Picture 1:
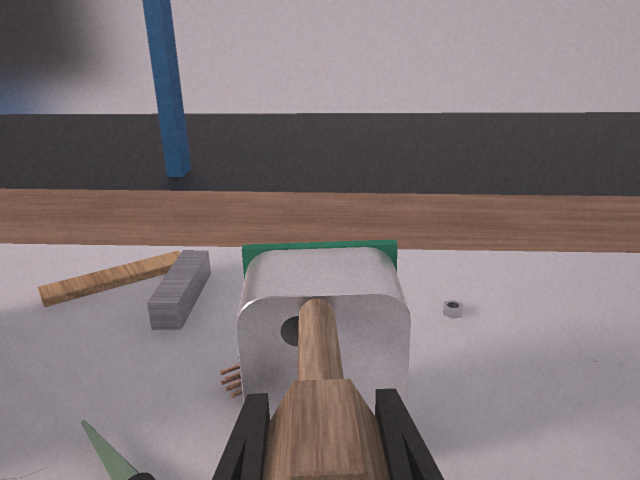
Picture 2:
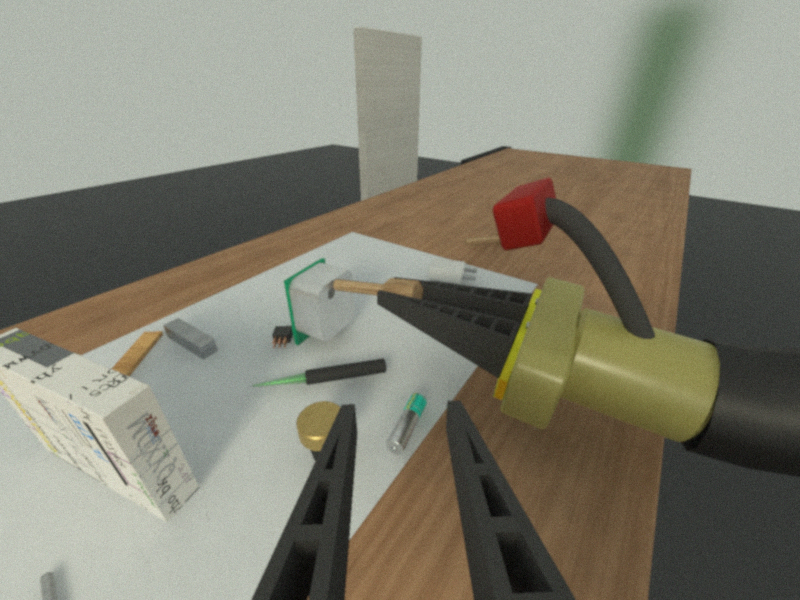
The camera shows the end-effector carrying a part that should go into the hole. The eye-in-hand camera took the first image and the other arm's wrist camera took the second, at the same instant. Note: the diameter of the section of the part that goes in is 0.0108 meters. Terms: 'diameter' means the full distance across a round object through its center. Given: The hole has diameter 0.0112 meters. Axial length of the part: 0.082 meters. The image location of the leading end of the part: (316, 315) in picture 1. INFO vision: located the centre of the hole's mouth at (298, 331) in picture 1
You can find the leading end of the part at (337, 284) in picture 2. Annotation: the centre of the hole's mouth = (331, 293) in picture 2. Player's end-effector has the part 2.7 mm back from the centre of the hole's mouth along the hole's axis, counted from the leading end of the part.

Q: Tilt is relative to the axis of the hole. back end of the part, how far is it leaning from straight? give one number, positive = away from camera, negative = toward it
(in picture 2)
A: -5°

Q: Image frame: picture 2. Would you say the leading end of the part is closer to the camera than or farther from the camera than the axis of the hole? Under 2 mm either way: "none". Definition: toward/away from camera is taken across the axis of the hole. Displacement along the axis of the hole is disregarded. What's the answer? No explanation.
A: none

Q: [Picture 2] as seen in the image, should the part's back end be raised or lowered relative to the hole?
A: it should be lowered.

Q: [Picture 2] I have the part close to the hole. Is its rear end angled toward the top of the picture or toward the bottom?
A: Top
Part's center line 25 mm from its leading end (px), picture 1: (319, 354)
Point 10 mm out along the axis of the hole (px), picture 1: (298, 350)
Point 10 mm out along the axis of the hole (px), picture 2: (340, 296)
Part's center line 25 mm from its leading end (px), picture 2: (359, 287)
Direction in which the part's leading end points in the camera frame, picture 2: [-0.88, -0.11, 0.47]
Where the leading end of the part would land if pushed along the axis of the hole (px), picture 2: (334, 284)
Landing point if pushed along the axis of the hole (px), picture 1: (316, 310)
